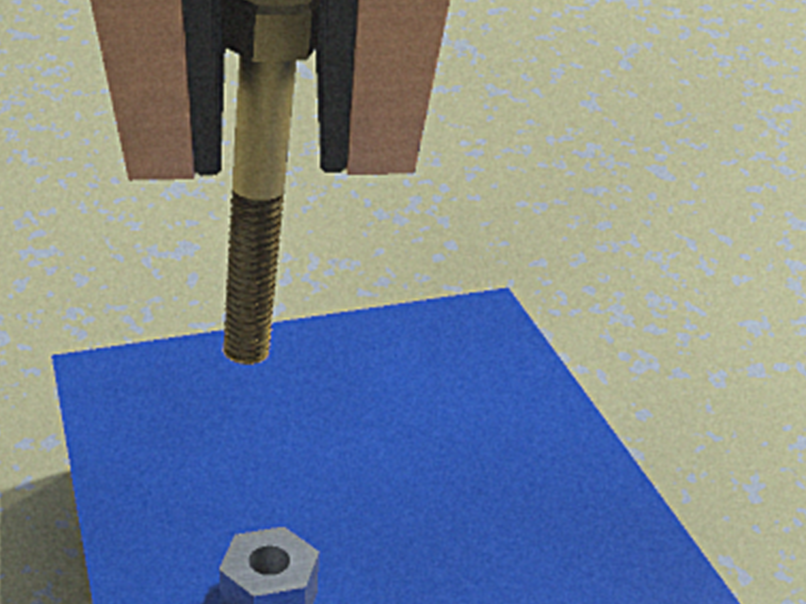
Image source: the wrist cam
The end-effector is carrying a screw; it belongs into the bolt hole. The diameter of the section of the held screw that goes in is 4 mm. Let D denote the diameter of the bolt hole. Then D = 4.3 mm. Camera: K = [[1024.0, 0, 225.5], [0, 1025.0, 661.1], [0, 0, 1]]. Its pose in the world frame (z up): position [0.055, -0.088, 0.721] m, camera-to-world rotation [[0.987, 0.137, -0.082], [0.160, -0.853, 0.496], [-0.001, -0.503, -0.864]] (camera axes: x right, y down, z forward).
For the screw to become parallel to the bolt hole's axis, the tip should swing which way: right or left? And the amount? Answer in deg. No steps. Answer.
5.0° right
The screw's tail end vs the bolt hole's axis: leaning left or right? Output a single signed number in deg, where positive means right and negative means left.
5.0
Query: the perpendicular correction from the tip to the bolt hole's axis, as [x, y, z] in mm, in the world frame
[1.8, 0.3, 0.1]
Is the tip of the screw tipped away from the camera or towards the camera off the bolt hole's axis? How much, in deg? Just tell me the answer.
0.5° away
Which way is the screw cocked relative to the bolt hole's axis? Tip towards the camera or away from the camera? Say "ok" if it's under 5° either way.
ok
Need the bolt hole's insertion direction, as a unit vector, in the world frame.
[0.06, -0.16, -0.98]
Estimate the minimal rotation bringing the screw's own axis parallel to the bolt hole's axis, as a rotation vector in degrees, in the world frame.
[0, -5, 1]
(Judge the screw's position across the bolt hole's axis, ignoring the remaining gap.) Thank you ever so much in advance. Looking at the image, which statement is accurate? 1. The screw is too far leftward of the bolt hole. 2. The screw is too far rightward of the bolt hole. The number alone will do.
1
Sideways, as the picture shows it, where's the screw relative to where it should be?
Too far left
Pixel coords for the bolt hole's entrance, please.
(269, 560)
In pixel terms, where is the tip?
(245, 352)
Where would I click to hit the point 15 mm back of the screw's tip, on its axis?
(259, 172)
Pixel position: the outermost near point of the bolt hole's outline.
(269, 575)
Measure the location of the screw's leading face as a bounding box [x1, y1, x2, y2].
[222, 338, 269, 366]
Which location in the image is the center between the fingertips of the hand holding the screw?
(270, 92)
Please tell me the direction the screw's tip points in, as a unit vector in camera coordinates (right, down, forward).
[-0.05, 0.63, 0.77]
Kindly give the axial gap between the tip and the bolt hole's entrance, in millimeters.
24
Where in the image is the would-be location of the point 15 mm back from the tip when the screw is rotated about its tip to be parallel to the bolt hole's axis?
(241, 171)
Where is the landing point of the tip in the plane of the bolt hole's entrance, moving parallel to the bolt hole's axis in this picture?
(251, 560)
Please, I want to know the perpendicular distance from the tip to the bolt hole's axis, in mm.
2
